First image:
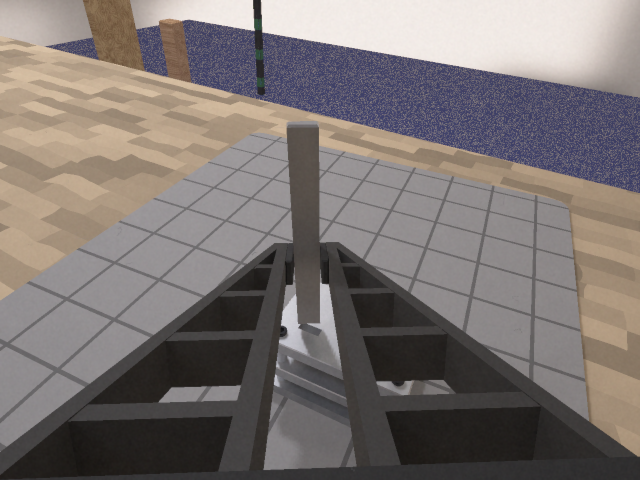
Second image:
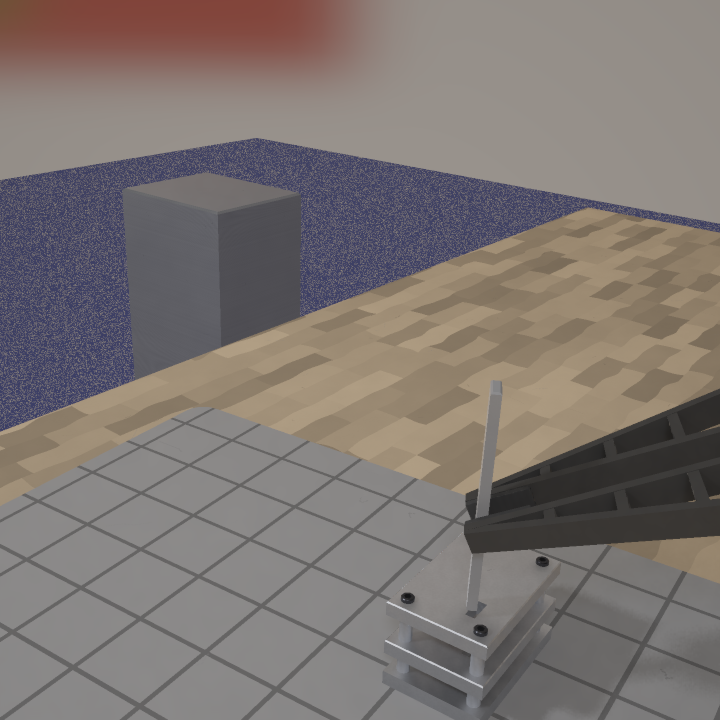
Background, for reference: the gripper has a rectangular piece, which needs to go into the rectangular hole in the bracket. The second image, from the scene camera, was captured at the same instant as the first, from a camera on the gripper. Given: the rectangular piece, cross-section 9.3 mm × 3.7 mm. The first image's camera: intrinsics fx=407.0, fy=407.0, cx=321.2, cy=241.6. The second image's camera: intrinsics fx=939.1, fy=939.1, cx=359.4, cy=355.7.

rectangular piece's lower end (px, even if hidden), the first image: (309, 321)
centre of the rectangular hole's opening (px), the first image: (309, 329)
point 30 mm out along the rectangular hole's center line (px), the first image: (312, 276)
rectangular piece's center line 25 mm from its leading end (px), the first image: (307, 277)
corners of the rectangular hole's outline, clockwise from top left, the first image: (302, 321), (322, 329), (318, 336), (297, 328)
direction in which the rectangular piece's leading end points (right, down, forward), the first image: [0.00, 0.78, 0.62]
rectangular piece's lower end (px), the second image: (471, 603)
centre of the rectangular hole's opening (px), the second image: (476, 609)
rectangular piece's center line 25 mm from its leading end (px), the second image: (478, 545)
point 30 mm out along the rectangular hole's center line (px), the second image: (483, 537)
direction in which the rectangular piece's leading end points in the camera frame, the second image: [-0.04, 0.90, 0.43]
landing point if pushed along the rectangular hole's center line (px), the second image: (471, 609)
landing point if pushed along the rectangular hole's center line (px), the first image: (308, 325)
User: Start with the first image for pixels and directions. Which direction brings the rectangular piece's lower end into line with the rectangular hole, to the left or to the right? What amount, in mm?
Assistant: 1 mm right
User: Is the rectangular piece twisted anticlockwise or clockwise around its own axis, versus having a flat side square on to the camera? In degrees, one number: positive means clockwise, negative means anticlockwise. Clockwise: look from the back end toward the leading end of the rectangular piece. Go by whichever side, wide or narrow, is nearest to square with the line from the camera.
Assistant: +1
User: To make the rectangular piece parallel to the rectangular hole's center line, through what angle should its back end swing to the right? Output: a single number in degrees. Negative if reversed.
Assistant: +3
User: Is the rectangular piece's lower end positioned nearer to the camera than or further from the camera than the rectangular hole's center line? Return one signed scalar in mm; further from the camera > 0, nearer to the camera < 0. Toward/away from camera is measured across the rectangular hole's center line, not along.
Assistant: +2
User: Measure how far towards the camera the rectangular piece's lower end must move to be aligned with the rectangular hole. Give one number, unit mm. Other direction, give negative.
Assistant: +2
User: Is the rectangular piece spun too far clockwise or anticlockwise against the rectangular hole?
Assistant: anticlockwise
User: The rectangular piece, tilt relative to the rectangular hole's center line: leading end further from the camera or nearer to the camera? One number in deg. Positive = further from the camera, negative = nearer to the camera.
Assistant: +1
